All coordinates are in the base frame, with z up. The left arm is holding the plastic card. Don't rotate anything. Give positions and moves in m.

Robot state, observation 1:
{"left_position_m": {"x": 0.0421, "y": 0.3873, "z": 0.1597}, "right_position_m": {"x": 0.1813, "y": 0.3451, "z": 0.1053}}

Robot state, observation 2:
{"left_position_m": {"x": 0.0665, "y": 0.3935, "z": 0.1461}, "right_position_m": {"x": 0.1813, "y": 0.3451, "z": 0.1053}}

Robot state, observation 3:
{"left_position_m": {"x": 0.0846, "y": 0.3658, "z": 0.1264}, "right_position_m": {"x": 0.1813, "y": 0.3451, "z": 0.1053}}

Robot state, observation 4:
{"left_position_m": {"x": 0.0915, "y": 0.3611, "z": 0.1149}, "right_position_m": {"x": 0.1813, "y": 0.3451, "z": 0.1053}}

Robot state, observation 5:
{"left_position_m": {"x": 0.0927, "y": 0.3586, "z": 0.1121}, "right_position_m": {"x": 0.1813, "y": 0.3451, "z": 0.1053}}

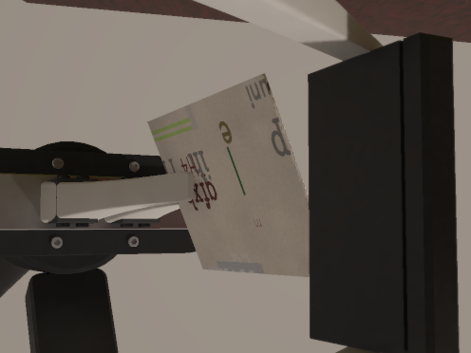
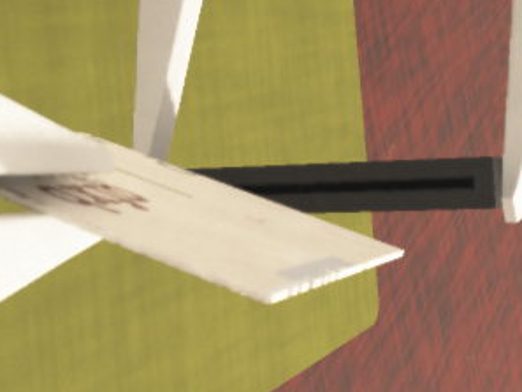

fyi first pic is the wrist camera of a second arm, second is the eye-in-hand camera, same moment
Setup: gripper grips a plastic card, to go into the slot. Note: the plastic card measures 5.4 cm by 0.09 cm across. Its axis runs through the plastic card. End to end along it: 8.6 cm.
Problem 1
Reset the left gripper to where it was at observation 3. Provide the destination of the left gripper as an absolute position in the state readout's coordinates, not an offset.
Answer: {"x": 0.0846, "y": 0.3658, "z": 0.1264}
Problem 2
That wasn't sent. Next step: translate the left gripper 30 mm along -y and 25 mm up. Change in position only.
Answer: {"x": 0.0000, "y": -0.0300, "z": 0.0250}
